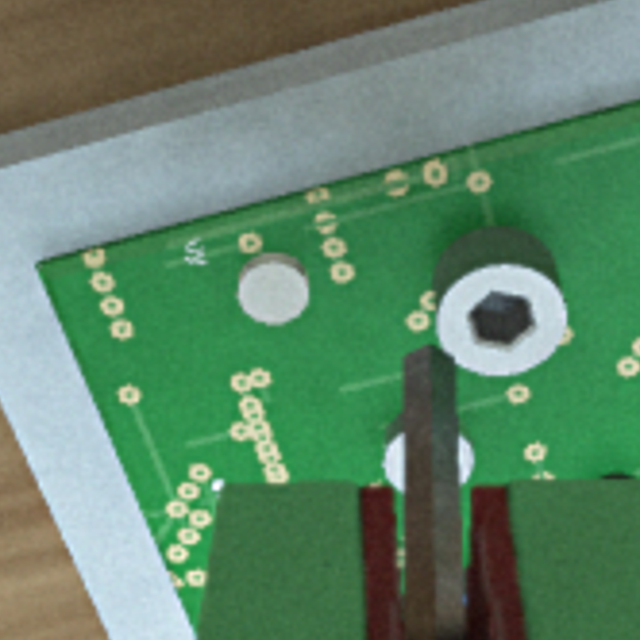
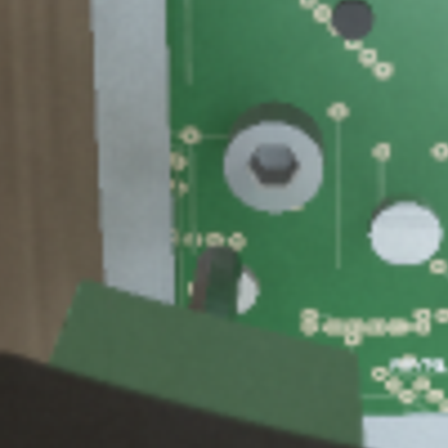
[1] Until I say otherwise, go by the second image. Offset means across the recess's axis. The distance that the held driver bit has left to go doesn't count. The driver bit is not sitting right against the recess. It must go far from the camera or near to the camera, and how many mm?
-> Near to the camera, by 5.8 mm.
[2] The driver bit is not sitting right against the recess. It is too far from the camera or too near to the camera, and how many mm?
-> Too far from the camera, by 5.8 mm.
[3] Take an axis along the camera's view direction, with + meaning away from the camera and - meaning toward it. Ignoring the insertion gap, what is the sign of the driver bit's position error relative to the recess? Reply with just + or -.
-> +
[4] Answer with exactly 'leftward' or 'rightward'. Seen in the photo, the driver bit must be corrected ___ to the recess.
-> rightward
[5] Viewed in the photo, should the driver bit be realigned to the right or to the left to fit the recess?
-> Right
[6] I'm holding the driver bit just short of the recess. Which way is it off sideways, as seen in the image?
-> Left.
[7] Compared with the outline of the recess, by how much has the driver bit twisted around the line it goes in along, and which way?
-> Clockwise, 16.2°.
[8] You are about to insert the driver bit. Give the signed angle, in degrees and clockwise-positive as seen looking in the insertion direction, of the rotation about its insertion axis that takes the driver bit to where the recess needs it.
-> -16.2°
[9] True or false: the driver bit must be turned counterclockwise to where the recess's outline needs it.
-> True
